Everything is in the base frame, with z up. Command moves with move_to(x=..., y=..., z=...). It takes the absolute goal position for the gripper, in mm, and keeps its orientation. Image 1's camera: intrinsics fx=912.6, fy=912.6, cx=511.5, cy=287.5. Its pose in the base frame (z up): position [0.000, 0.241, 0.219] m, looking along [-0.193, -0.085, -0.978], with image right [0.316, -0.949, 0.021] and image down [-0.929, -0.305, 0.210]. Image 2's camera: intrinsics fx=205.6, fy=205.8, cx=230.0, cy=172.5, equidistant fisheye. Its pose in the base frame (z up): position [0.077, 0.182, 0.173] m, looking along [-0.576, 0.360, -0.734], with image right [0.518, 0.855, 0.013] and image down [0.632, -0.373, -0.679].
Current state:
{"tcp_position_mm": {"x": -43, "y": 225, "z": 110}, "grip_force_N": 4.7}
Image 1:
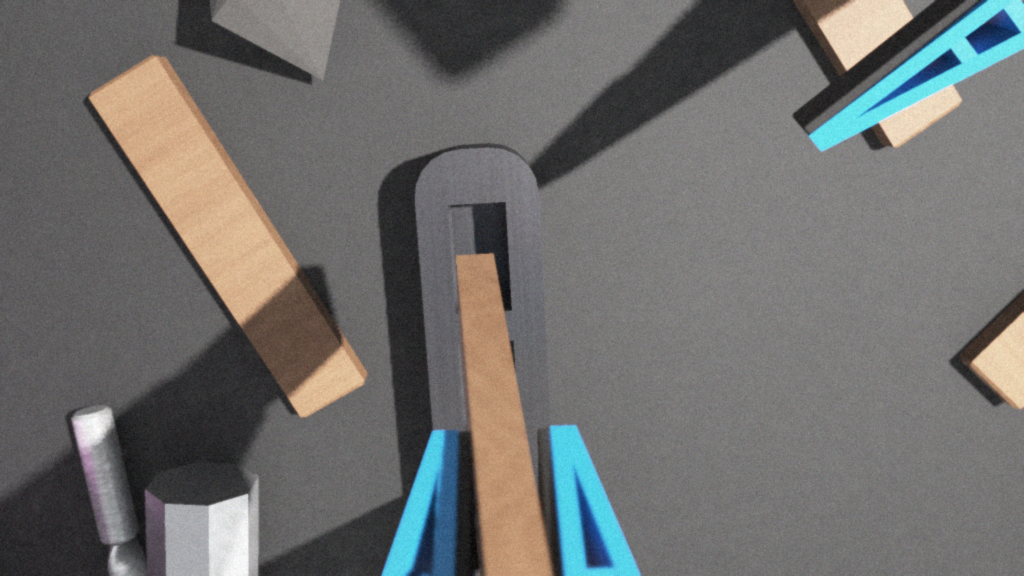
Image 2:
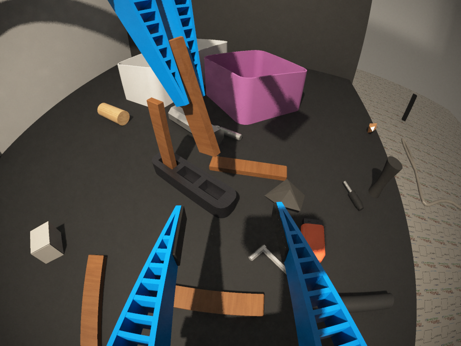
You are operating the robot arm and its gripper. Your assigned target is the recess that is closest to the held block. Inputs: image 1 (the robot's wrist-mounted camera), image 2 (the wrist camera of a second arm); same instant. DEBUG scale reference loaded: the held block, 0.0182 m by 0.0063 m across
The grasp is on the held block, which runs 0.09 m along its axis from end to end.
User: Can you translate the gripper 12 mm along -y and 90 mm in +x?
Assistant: move_to(x=47, y=213, z=110)

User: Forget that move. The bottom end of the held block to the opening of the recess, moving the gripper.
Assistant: move_to(x=-44, y=225, z=63)
